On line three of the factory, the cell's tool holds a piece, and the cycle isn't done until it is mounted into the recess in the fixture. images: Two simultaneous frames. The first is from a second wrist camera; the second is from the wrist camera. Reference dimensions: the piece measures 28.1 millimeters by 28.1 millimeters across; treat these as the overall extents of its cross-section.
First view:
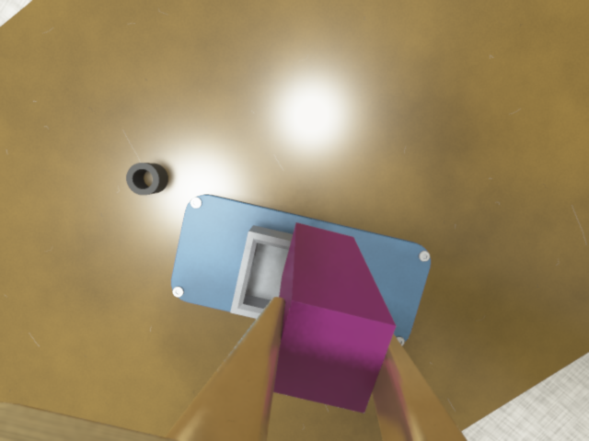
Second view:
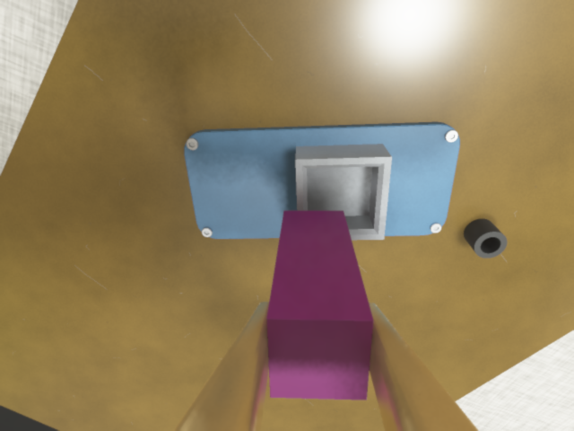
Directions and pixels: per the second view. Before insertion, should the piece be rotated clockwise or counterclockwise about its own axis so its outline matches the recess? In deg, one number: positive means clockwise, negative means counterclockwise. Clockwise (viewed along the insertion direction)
-1
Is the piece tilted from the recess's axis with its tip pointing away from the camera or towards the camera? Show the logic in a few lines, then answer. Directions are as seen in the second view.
If it were straight, the piece would be seen about 31° from end-on
It's seen about 25° from end-on
Its back end leans 31 - 25 = 6° towards the camera, so its tip points away from the camera
Answer: Away
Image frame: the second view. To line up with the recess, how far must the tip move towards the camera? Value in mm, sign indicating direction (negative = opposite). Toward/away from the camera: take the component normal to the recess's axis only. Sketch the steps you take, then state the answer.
The second view: tip at [313, 237], recess at [342, 201]
The first view: tip at [317, 256], recess at [281, 282]
Let g be the gap along the axis, d the offset away from the second view's camera, and s the offset to the right in the second view
s ≈ -15.8 mm
In the second view it looks 13.8 mm out along the axis: 0.44 g + 0.89 d + 0.09 s = 13.8
In the first view it looks -14.0 mm out along the axis: 0.3 g - 0.95 d + 0.02 s = -14.0
Solving: g = 3.3 mm, d = 15.5 mm
Answer: 15.5
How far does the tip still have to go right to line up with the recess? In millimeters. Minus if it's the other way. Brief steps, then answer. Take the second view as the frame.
Tip at [313, 237], recess at [342, 201]
Gap along the axis ≈ 3.3 mm
Pushed straight in, it lands at [313, 234]
Its miss has a component of 33.0 px left
Scale that way ≈ 2.09 px/mm
Offset = 33.0 / 2.09 = 15.8 mm
Answer: 15.8
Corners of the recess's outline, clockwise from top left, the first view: [256, 243], [321, 258], [305, 319], [242, 305]
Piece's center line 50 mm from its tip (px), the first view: [323, 305]
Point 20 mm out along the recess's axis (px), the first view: [279, 296]
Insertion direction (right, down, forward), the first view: [0.00, -0.14, 0.99]
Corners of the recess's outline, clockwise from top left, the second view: [306, 169], [379, 167], [374, 230], [307, 232]
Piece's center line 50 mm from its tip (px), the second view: [315, 296]
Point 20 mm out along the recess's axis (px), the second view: [346, 222]
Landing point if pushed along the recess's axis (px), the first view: [316, 255]
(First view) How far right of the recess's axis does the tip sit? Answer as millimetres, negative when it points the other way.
17.9
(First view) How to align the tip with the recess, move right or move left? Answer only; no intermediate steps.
Left
